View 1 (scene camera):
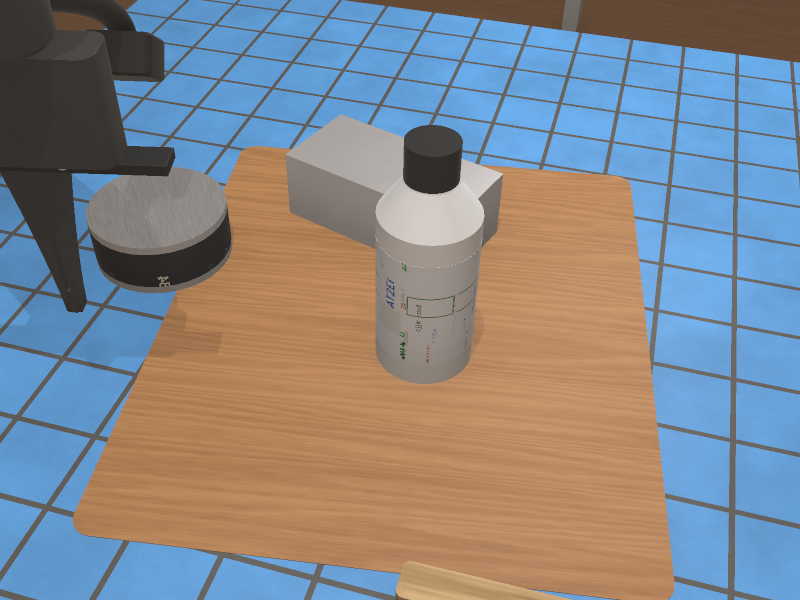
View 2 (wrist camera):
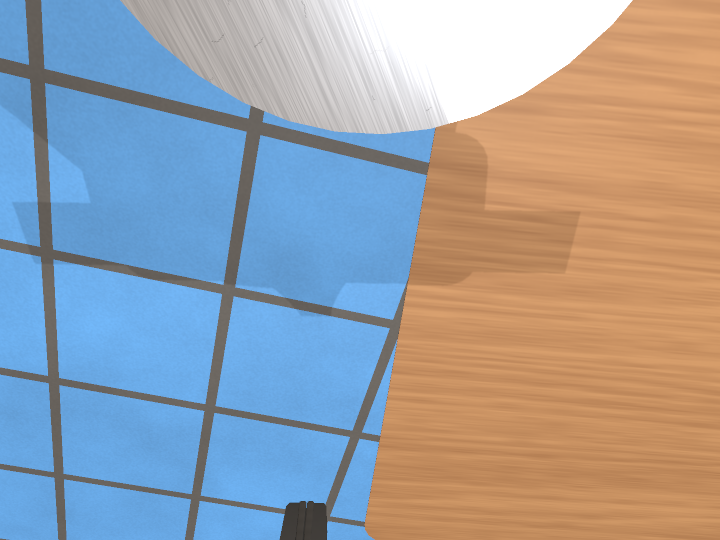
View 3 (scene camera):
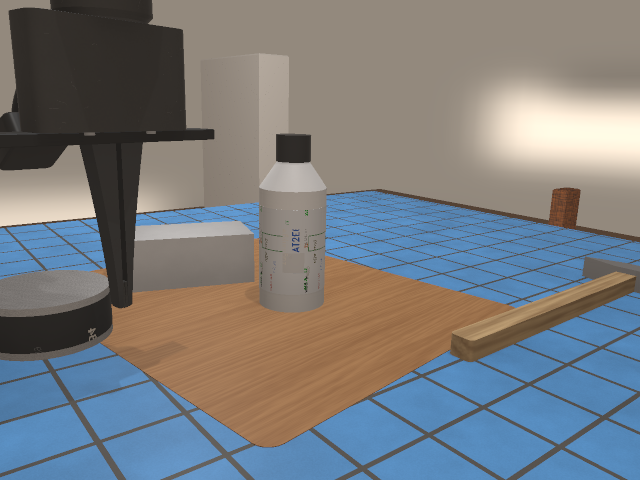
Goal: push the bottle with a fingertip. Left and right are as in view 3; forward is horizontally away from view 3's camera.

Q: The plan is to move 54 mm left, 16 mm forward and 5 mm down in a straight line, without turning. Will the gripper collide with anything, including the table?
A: No.
